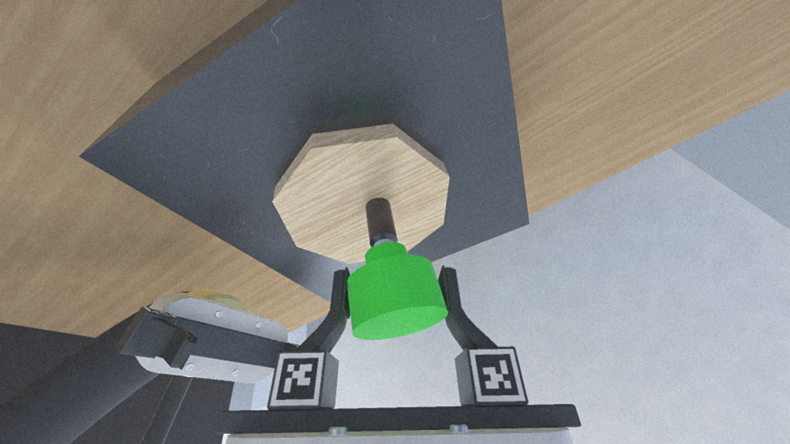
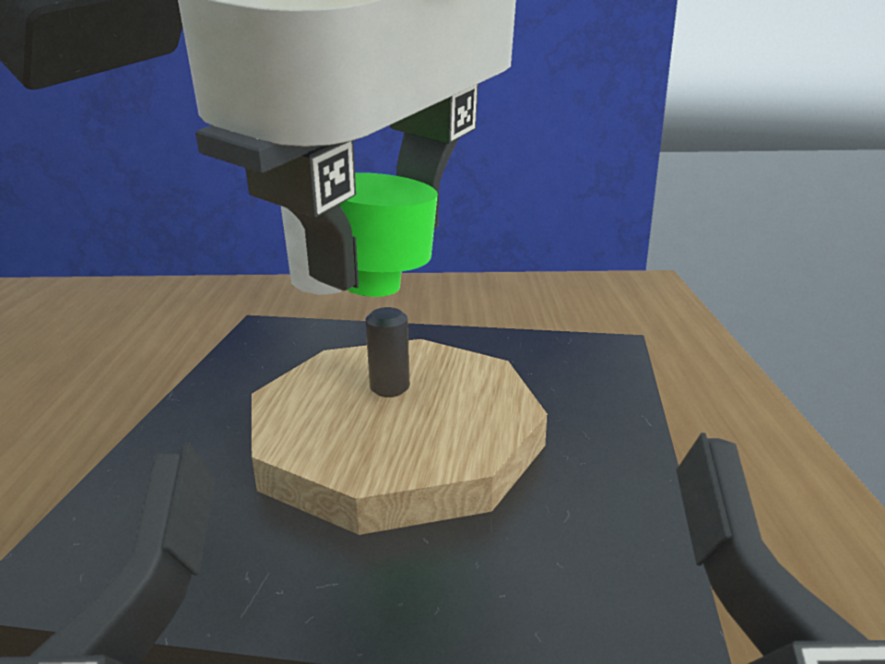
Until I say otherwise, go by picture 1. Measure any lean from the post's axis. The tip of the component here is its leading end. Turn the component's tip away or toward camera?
away
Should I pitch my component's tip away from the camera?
Yes.
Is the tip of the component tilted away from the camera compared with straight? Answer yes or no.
no
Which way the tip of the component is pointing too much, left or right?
It points too much to the left.
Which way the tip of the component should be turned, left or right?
It should be turned to the right.
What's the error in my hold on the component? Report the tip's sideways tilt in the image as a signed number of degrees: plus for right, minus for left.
-2.4°
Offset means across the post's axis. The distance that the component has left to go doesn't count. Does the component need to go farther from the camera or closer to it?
Farther from the camera, by 6 mm.
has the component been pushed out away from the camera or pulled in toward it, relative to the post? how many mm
pulled in toward the camera, 6 mm
